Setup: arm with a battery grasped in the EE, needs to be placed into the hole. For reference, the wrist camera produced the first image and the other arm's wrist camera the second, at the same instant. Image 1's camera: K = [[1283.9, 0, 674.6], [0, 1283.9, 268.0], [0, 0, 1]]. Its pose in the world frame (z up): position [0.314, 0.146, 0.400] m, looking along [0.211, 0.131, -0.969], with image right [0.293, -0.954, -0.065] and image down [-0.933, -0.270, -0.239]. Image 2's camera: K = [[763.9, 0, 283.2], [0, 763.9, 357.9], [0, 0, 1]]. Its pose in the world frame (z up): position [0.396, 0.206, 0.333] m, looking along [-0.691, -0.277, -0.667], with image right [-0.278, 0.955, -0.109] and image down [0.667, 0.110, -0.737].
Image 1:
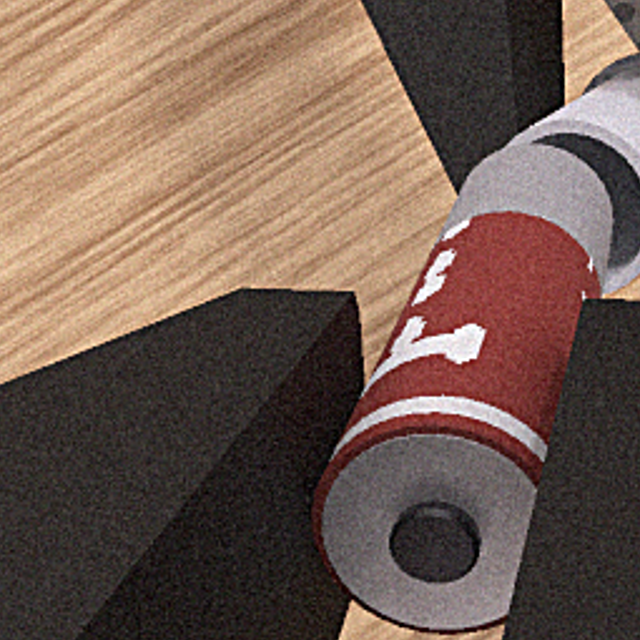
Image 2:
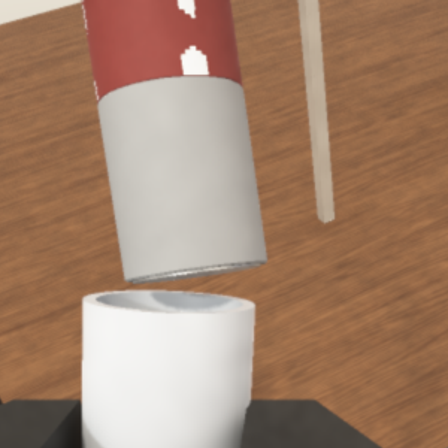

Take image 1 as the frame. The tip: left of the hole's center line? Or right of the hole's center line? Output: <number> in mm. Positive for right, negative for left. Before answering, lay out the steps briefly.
Tip at [535, 217], hole at [572, 210]
Gap along the axis ≈ 2.8 mm
Pushed straight in, it lands at [544, 209]
Its miss has a component of 27.4 px left
Scale that way ≈ 10.29 px/mm
Offset = 27.4 / 10.29 = 2.7 mm
Answer: -2.7
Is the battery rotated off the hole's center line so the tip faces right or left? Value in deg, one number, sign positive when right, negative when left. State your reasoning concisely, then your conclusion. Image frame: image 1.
Tip at [535, 217]
50 mm back along its center line: [437, 535]
If it were straight, that would be at [252, 448]
The difference has a component of 168.5 px right
At about 16.78 px/mm, that's 168.5 / 16.78 = 10.0 mm
Its back end leans asin(10.0 / 50) = 12° that way, so its tip points left
Answer: -12
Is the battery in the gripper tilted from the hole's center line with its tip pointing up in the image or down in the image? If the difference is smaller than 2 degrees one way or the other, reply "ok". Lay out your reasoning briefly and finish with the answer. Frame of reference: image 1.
Tip at [535, 217]
50 mm back along its center line: [437, 535]
If it were straight, that would be at [252, 448]
The difference has a component of 80.5 px down in the image
At about 16.31 px/mm, that's 80.5 / 16.31 = 4.9 mm
Its back end leans asin(4.9 / 50) = 6° that way, so its tip points up in the image
Answer: up
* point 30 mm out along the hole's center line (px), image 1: [452, 316]
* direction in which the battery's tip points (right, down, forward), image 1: [0.01, -0.39, 0.92]
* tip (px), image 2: [197, 274]
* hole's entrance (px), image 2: [170, 300]
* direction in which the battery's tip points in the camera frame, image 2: [0.14, 0.99, 0.08]
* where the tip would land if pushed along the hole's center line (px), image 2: [196, 302]
